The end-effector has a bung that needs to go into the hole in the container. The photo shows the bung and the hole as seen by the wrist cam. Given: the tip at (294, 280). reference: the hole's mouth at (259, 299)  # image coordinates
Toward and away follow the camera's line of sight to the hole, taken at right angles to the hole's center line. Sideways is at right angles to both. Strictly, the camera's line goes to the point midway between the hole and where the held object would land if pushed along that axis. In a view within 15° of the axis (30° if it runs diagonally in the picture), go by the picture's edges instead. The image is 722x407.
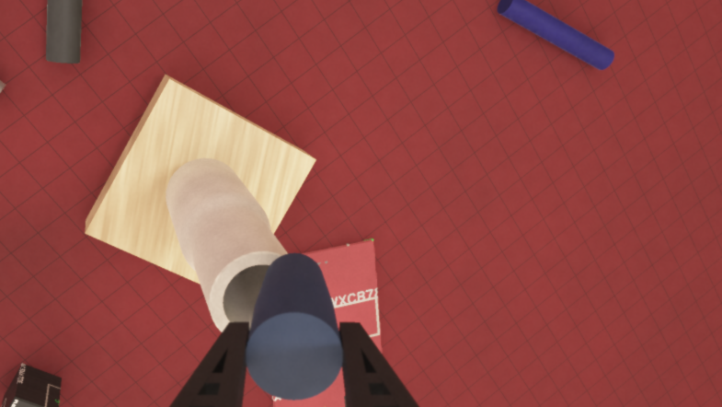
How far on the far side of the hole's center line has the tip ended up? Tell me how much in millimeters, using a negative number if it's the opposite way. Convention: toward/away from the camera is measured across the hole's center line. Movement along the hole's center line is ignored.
-2

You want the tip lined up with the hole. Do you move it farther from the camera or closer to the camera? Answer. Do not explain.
Farther

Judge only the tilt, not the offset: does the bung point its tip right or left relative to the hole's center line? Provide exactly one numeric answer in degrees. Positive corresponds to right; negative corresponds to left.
13.5

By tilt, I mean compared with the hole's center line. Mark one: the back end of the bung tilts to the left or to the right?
left

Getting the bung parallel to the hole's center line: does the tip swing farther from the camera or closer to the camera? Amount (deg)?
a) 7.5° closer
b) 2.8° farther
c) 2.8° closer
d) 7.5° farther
a

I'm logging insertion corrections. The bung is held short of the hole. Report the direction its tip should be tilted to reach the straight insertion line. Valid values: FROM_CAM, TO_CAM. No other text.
TO_CAM
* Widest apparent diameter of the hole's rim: 74 px
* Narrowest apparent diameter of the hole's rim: 65 px
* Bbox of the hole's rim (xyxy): [223, 264, 294, 332]
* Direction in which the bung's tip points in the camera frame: [0.00, -0.25, 0.97]
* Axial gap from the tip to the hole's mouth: 5 mm
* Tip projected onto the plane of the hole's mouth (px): (288, 272)
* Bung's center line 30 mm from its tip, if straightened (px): (331, 334)
